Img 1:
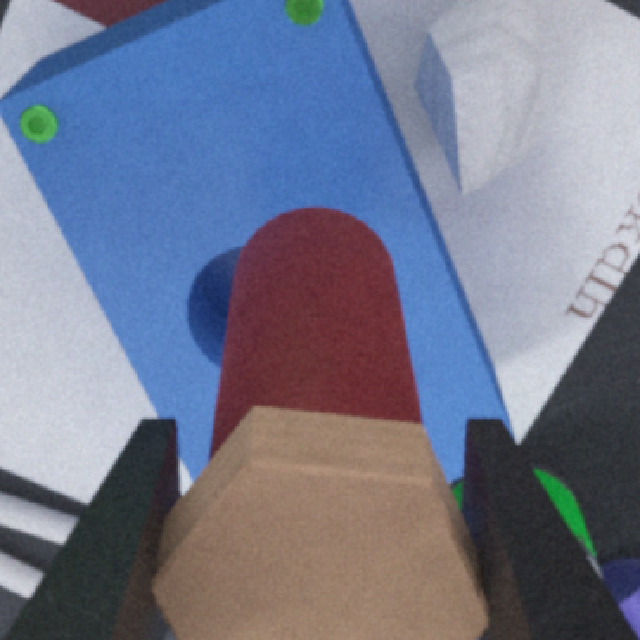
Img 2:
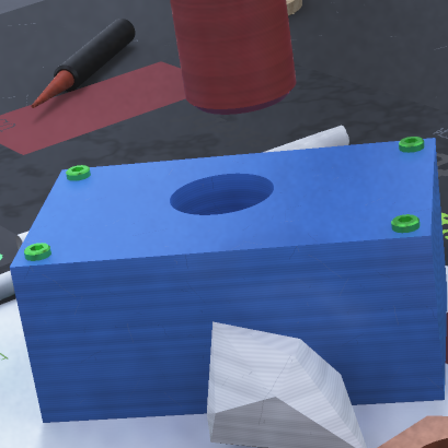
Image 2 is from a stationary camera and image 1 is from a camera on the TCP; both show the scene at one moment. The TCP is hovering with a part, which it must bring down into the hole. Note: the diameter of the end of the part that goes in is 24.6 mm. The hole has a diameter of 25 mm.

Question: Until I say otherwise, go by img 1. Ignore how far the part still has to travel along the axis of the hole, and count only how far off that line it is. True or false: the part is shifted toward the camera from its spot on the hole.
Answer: True

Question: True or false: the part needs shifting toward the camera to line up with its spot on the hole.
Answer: False

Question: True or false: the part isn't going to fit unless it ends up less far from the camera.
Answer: False

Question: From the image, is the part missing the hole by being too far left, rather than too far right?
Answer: No

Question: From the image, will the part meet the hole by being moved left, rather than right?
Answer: Yes
